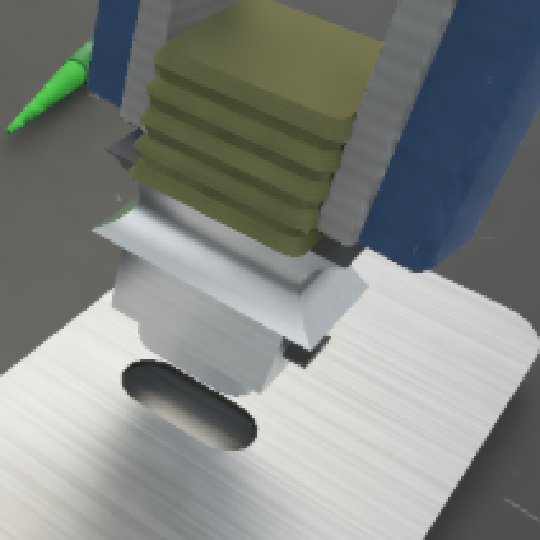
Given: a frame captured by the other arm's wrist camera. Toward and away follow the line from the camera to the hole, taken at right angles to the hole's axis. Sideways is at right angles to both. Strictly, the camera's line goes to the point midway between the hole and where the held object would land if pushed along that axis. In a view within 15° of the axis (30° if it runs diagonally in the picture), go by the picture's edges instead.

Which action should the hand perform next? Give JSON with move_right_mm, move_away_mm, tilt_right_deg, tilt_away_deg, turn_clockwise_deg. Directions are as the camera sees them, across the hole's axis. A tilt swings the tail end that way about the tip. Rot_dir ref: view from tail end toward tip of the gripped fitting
{"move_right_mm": 0.8, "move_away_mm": -0.2, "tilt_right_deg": 0, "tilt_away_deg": 0, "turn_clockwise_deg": 0}
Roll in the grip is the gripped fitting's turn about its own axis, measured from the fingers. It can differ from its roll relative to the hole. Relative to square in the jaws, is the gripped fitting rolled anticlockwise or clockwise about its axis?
Anticlockwise
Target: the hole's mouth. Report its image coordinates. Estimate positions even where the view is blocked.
(187, 403)
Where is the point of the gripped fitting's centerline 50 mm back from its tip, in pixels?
(283, 81)
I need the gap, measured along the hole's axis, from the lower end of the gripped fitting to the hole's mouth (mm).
10 mm
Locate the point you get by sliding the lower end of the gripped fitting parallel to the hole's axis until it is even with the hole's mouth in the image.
(183, 400)
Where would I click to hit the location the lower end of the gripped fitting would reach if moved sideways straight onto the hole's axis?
(201, 359)
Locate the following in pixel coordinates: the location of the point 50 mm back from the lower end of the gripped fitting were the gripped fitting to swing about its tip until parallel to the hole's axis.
(281, 79)
